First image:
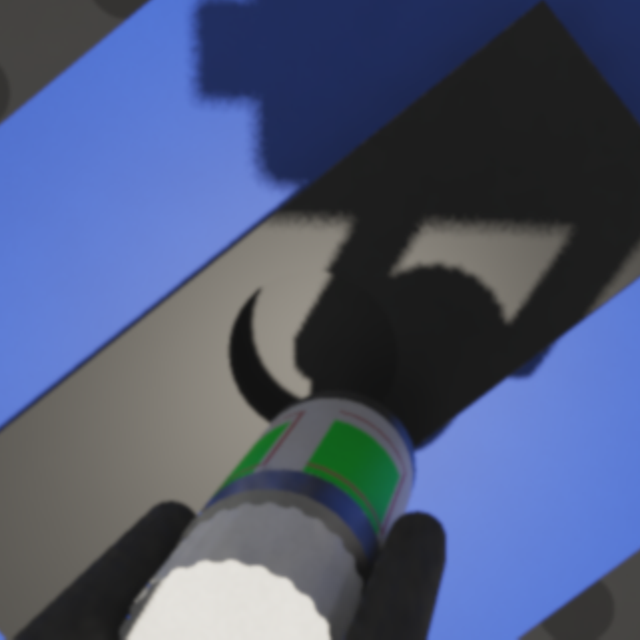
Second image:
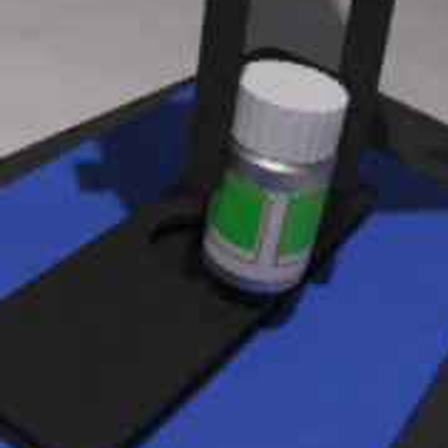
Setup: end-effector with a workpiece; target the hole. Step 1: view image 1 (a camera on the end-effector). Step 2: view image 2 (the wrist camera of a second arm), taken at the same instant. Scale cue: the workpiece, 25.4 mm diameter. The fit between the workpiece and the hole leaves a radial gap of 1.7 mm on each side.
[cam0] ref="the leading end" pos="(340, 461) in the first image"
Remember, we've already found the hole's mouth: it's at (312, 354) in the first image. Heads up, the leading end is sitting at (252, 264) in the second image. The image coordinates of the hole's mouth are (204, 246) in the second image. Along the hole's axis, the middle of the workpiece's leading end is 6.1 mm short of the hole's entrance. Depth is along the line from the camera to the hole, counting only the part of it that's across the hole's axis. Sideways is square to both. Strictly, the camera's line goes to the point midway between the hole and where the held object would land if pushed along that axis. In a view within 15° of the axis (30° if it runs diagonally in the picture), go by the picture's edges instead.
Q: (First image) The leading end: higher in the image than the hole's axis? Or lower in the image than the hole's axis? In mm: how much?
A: Lower, 16 mm
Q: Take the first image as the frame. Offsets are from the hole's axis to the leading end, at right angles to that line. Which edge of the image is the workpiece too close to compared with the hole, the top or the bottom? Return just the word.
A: bottom
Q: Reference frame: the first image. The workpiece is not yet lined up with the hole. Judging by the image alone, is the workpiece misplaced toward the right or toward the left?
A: Toward the right
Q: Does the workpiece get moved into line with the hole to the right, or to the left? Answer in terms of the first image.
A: left
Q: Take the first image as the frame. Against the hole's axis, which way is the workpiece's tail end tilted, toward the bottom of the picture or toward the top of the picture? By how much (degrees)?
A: 0°
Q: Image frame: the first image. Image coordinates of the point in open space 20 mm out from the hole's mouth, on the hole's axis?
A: (273, 400)
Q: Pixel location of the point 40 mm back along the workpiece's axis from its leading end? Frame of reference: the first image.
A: (252, 619)
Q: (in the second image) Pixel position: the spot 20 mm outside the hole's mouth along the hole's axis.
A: (217, 180)
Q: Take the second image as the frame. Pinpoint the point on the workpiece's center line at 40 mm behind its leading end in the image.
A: (286, 117)
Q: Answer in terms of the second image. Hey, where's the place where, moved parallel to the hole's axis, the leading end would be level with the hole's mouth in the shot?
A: (246, 283)
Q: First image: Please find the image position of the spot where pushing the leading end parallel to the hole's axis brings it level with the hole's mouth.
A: (349, 444)
